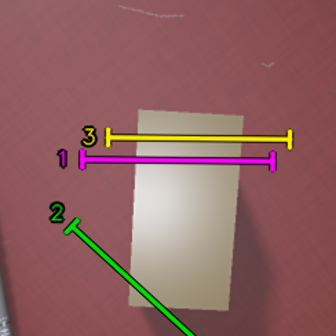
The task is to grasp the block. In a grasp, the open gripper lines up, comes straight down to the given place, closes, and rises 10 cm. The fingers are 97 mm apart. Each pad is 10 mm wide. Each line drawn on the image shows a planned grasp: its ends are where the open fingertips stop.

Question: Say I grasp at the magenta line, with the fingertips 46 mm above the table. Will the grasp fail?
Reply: No.
